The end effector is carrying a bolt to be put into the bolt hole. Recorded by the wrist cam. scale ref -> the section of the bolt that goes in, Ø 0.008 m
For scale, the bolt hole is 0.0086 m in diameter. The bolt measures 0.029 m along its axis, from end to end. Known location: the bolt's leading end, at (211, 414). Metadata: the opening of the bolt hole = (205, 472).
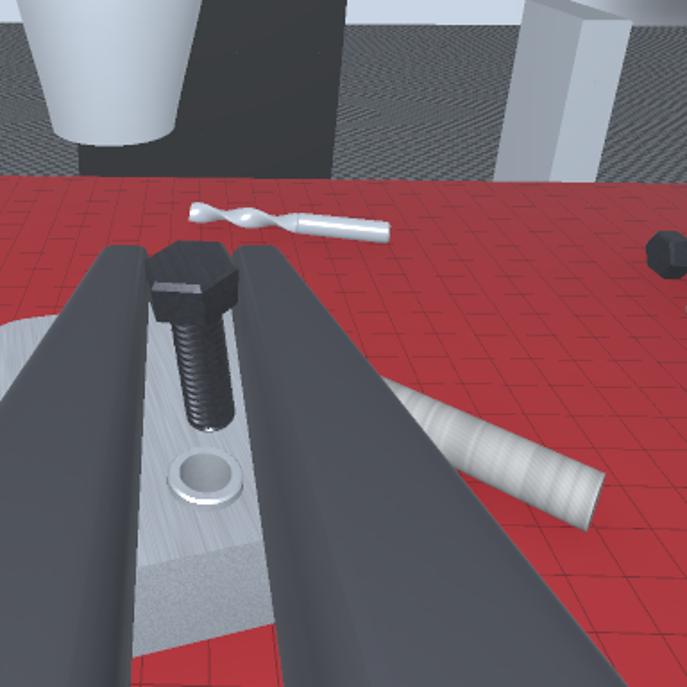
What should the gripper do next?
Swing the bolt's upper end 8° to the right and 4° further from the camera, pivoting on its tip. Move the bolt 0.0006 m to the left. Then slide it straight in.

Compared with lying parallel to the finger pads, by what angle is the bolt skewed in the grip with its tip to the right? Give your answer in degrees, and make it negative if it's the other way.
8

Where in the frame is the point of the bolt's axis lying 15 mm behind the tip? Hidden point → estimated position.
(199, 338)

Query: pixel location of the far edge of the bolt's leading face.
(211, 397)

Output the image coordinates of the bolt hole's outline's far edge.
(206, 453)

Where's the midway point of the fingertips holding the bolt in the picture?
(190, 277)

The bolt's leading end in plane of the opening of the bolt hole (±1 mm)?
no

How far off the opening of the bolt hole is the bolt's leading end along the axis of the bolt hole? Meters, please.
0.0117 m

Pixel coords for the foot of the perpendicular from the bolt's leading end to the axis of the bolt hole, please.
(206, 414)

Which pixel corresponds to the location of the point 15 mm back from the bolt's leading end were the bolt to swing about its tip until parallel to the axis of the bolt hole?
(213, 334)

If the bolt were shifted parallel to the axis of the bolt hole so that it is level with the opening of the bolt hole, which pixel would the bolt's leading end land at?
(209, 472)

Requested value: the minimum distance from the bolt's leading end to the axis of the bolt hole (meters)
0.0006

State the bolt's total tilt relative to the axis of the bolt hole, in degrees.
9
